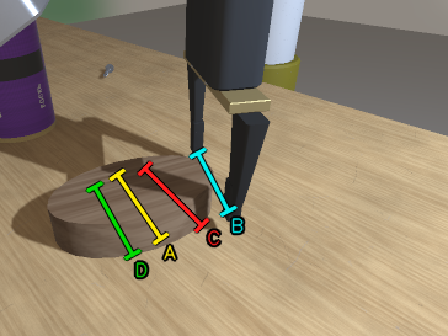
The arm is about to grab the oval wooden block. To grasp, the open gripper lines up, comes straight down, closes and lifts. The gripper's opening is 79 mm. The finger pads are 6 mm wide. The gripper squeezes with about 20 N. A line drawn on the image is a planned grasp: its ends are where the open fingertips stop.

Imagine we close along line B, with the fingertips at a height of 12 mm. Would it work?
No.
